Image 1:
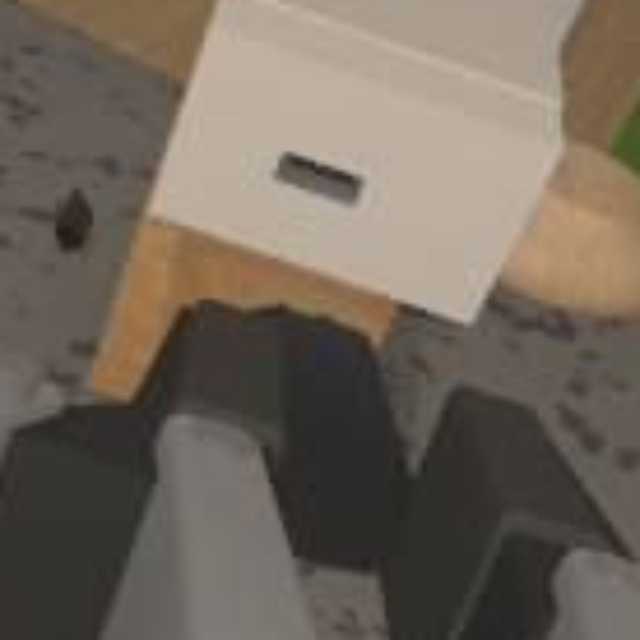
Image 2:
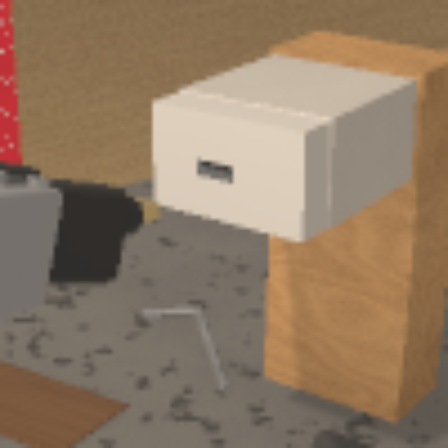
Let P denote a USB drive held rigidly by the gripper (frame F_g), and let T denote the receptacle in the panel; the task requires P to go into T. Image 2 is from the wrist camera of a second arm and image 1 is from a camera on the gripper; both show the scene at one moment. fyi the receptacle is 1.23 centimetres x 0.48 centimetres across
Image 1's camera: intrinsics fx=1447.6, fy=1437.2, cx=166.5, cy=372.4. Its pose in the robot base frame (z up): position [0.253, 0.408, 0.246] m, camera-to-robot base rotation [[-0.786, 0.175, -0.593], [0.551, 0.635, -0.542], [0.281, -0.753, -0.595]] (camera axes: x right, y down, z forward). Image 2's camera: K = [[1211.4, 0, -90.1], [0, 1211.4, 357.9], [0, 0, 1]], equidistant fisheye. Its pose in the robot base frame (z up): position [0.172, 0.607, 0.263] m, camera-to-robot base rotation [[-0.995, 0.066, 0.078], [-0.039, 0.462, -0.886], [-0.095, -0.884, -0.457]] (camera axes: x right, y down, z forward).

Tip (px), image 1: [294, 308]
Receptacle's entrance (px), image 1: [319, 179]
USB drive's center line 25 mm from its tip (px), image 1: [312, 403]
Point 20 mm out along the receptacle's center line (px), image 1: [305, 250]
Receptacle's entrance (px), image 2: [214, 171]
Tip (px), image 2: [139, 206]
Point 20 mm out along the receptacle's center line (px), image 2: [172, 190]
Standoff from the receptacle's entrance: 34.2 mm
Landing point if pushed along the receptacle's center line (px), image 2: [214, 171]
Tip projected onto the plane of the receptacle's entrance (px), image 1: [318, 179]
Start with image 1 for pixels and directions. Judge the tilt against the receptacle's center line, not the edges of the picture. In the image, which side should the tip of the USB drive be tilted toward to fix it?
Right
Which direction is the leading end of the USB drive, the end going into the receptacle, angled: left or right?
left
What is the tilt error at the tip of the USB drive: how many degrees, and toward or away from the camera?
10° away from the camera
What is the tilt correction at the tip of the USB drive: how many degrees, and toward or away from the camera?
10° toward the camera
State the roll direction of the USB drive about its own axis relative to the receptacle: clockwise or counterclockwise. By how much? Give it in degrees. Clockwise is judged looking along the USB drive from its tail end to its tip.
0°
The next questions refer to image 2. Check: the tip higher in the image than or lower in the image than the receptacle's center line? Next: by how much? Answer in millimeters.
0.0 mm
